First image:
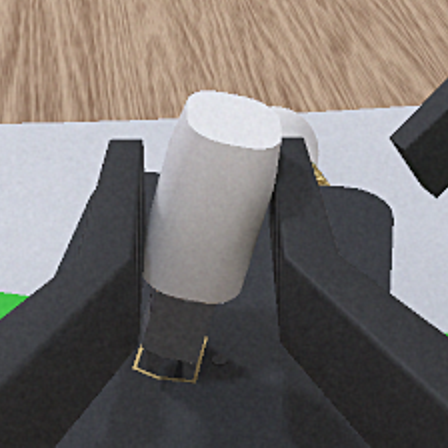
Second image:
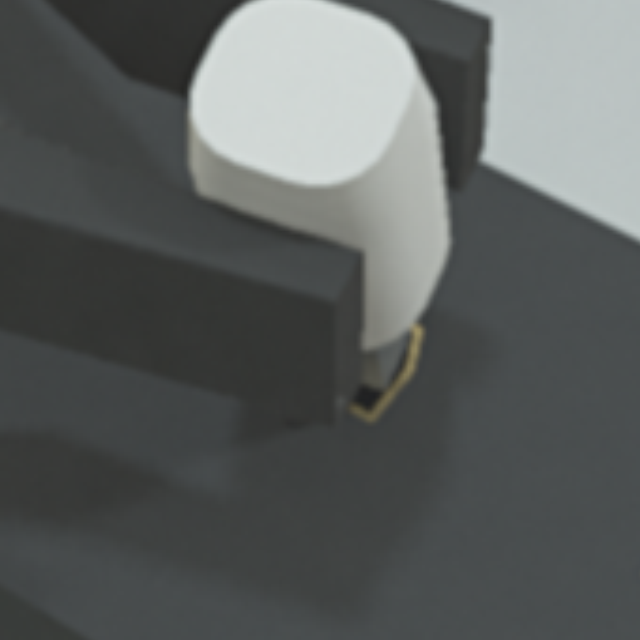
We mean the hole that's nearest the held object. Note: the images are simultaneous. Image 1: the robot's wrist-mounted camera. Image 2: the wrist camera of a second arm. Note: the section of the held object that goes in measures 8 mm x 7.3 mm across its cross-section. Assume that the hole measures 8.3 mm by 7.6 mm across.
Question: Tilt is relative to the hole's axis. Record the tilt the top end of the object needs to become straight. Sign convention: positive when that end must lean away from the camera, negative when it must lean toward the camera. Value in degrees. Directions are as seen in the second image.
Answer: 13°

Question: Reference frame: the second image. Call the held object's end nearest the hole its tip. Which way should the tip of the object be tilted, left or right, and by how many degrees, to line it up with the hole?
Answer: Left, 5 degrees

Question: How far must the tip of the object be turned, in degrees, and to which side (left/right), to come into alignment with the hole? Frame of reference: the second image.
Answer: 5 degrees, left

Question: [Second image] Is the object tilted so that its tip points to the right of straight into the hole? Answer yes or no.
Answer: yes

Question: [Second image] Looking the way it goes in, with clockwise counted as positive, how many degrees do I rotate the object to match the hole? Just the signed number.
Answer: +10
